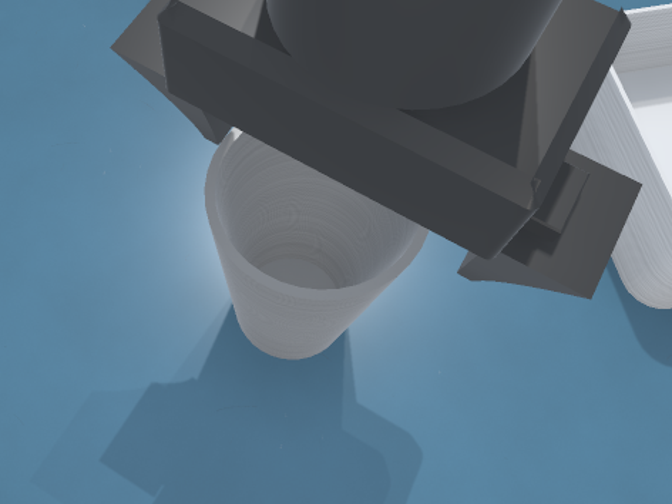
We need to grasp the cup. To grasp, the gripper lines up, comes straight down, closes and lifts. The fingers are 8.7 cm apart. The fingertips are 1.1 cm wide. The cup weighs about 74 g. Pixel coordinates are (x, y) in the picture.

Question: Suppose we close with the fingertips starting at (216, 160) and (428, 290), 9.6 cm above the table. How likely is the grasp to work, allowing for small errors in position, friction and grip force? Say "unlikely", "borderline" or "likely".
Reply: likely
